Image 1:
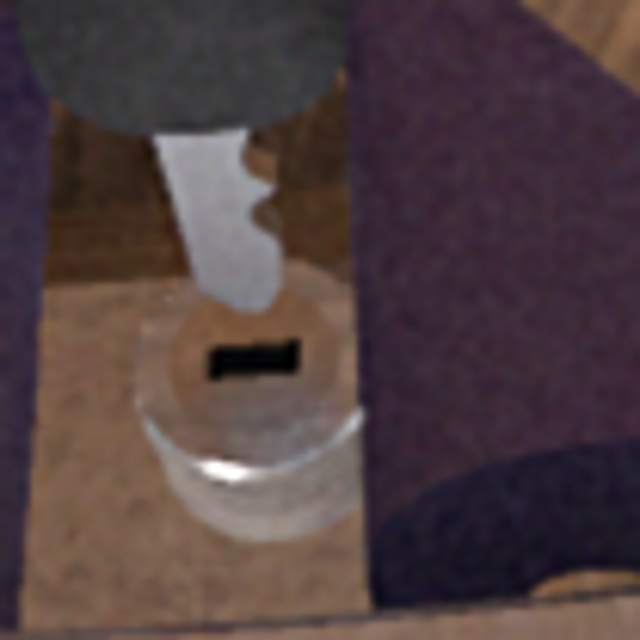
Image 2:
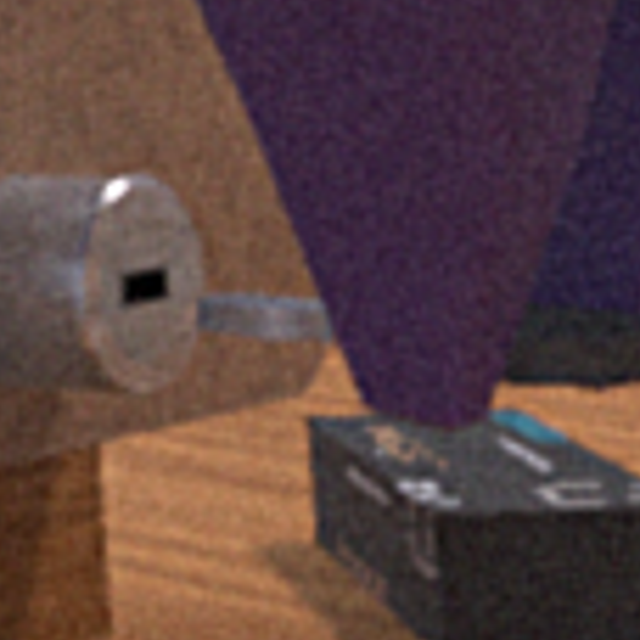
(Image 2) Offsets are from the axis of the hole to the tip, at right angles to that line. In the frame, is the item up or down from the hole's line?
It's down from the line in the frame.

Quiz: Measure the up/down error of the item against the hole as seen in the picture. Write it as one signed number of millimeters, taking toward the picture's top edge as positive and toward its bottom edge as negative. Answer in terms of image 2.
-2 mm

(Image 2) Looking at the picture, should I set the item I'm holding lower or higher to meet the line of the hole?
higher

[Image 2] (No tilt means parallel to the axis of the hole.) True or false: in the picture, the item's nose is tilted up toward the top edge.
True

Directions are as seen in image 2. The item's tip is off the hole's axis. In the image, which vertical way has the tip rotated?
Up
